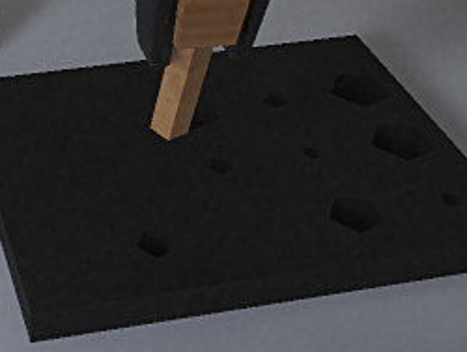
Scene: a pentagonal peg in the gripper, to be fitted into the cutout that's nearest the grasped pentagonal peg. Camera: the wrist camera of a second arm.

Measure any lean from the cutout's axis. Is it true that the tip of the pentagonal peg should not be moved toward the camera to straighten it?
No
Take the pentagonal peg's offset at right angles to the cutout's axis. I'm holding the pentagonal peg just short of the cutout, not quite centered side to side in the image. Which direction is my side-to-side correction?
Rightward.
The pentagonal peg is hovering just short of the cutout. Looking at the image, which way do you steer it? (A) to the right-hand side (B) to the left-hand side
A
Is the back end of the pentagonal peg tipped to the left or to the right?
right
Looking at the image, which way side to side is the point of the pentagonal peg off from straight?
Left
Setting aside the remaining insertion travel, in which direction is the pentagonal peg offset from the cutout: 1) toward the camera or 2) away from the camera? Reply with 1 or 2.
2
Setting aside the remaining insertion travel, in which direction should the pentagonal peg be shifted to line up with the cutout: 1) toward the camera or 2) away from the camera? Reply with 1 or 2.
1
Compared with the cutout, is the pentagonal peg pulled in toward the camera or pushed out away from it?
Pushed out
